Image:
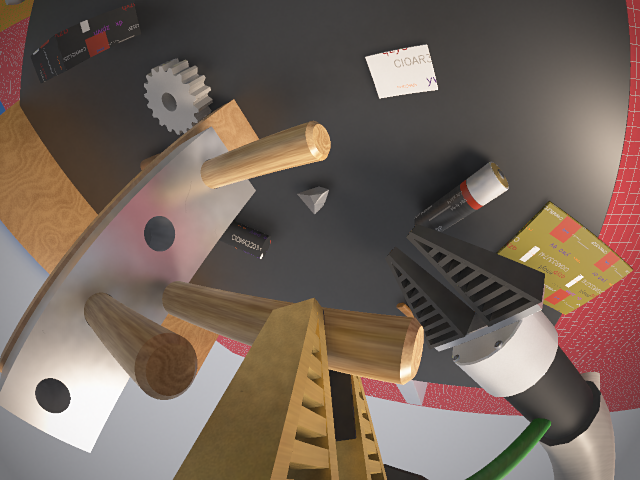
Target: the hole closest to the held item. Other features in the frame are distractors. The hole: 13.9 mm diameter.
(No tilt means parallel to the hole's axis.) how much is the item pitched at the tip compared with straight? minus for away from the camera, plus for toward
+2°

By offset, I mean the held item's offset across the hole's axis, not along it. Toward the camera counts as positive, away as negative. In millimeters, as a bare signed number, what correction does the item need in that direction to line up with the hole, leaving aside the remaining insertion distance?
6.0

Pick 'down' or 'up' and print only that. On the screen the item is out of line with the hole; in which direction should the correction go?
up

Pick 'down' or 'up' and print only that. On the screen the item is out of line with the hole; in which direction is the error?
down

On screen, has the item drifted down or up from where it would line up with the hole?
Down
